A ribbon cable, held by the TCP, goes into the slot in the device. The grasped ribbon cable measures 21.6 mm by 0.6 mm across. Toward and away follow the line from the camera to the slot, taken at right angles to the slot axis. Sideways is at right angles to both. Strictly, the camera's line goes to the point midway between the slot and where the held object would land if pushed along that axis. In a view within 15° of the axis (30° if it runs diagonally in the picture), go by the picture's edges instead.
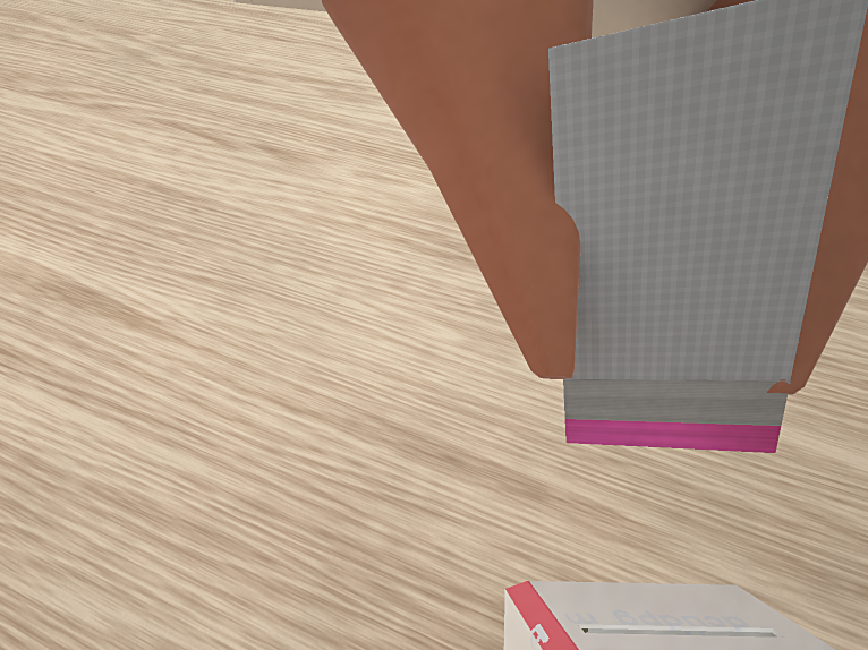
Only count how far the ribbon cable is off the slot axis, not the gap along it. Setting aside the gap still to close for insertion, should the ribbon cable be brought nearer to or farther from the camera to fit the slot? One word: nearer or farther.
nearer
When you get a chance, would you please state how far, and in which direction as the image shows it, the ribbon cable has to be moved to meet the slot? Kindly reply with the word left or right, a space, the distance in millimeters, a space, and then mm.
right 2 mm
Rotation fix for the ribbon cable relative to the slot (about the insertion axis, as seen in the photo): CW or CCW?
CCW
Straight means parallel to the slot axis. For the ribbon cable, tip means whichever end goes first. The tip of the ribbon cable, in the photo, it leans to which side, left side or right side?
left
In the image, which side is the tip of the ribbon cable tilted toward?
Left
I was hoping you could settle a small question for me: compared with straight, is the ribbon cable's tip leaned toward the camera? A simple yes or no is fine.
No
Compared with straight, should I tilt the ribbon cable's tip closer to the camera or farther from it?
Closer to the camera.
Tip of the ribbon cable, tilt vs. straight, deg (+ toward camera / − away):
-31.9°
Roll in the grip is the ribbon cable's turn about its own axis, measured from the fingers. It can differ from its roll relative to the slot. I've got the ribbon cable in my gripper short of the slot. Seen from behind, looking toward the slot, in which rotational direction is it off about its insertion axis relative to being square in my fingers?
Clockwise
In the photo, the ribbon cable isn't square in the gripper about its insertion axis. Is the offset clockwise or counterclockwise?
Clockwise
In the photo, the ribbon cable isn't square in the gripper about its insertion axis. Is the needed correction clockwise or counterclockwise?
Counterclockwise
